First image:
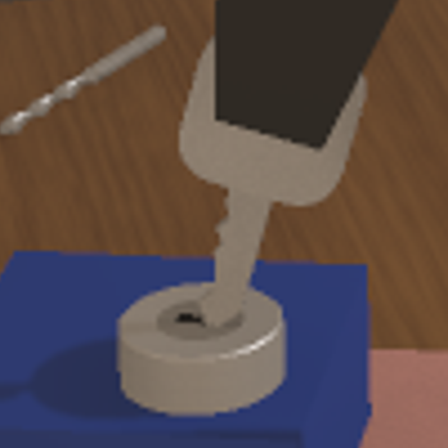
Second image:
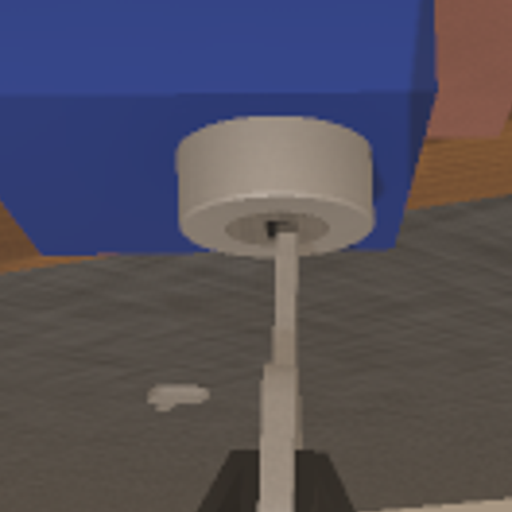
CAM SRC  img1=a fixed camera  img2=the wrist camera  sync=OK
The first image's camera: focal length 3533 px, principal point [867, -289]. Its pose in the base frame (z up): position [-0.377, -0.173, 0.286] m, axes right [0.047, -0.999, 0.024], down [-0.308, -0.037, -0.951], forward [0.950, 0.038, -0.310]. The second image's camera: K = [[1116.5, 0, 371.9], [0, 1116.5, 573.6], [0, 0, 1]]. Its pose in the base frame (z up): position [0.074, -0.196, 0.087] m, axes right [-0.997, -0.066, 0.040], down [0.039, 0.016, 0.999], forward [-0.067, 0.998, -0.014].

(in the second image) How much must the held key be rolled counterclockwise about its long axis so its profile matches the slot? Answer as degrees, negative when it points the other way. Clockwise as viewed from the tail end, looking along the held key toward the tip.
-1.7

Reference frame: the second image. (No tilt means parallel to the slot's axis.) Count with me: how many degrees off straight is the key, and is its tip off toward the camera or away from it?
15.8 degrees, away from the camera.

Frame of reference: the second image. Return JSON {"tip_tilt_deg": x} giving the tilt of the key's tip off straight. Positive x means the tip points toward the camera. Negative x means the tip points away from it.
{"tip_tilt_deg": -15.8}

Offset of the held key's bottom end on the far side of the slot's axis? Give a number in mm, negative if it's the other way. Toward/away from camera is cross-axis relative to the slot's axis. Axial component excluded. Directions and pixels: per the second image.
-2.2

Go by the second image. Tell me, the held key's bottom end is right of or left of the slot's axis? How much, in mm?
Right, 1.3 mm

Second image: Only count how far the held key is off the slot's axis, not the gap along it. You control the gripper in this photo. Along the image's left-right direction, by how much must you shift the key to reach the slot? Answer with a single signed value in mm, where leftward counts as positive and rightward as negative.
+1.3 mm

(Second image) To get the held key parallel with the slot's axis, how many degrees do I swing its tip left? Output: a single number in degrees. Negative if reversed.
3.2

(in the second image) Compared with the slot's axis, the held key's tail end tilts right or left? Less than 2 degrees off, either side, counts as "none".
Left
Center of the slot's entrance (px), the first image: [200, 319]
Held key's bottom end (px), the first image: [213, 321]
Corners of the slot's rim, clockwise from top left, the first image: [178, 314], [226, 316], [222, 324], [174, 322]
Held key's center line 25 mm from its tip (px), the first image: [257, 166]
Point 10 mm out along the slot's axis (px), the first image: [198, 256]
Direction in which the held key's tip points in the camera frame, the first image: [-0.30, 0.92, 0.25]
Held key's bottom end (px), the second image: [288, 227]
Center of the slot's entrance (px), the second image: [277, 229]
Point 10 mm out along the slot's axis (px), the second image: [280, 311]
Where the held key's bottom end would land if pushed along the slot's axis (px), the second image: [288, 223]
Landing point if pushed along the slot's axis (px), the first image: [213, 324]

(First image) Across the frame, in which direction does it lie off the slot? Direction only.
right

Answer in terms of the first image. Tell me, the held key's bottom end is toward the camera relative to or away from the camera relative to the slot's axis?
Toward

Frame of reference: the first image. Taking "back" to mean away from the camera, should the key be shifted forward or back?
back
